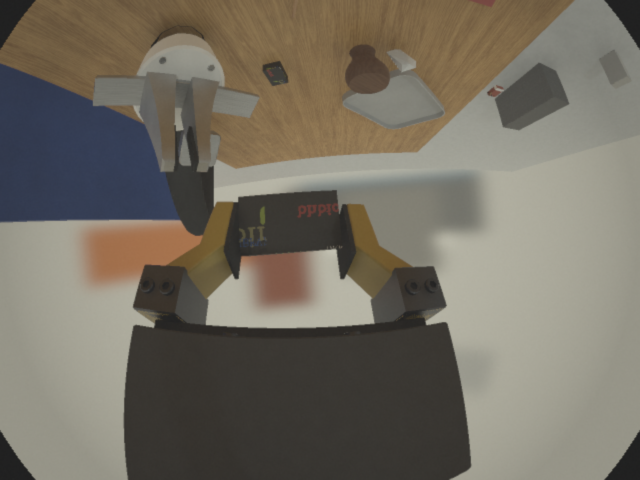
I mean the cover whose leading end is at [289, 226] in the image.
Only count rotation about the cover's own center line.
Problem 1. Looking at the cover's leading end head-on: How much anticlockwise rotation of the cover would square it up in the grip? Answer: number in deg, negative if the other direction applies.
5
